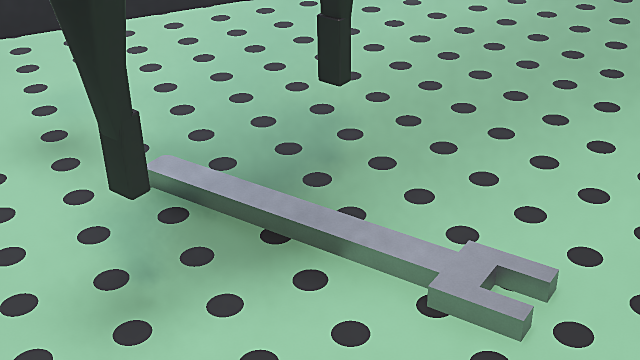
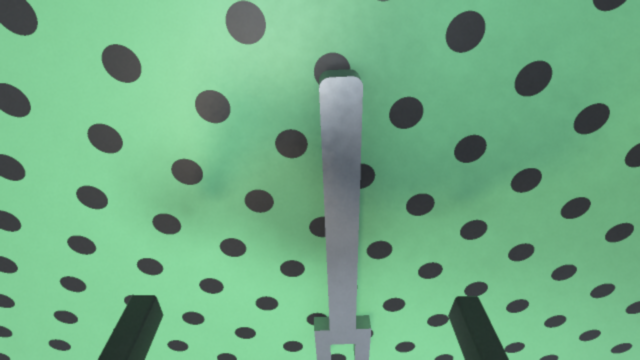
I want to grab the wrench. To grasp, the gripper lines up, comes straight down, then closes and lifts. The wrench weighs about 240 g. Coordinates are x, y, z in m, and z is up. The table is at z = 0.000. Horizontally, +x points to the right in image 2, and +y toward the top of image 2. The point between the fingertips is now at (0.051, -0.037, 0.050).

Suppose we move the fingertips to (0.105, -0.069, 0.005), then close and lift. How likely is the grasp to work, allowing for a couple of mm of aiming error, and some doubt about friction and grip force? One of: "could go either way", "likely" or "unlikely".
likely

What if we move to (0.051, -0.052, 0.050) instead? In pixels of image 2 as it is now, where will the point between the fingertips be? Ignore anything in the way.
(308, 329)
